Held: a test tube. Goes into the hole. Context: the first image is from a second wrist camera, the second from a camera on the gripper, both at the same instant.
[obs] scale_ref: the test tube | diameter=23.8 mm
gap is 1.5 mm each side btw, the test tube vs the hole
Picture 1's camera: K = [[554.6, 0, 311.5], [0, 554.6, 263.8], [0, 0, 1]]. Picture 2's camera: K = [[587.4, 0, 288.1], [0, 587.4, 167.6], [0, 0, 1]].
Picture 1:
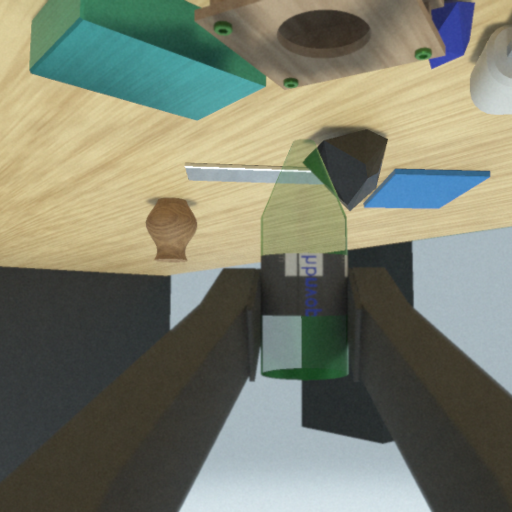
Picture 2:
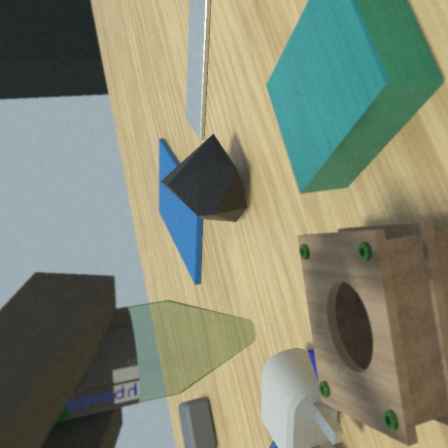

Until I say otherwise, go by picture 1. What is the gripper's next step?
Swing the test tube's rear end 3° toward the viewer, pivoting on its leading end. Move the test tube 6 mm to the right. Then slide it straight in.
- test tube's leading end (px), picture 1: (303, 141)
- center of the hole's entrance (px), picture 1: (324, 36)
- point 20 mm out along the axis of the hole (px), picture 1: (324, 103)
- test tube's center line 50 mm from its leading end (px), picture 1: (304, 321)
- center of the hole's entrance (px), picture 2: (348, 326)
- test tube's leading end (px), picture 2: (251, 330)
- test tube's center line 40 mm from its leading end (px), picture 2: (99, 360)
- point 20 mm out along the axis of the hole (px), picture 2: (287, 340)
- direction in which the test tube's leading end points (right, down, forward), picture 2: [0.93, -0.08, 0.37]
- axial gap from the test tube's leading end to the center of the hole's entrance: 31 mm
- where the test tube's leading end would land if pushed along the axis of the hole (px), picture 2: (349, 308)
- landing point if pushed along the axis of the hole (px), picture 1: (303, 36)

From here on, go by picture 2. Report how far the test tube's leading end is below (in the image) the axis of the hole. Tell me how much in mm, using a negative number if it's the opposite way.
-5

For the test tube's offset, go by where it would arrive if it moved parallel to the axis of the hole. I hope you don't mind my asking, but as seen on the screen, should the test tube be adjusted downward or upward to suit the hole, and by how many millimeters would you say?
Downward, 5 mm

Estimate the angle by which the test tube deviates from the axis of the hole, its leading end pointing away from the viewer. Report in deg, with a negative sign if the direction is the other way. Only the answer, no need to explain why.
-2

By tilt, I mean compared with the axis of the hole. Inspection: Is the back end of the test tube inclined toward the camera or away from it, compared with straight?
The back end is inclined 2° away from the camera.
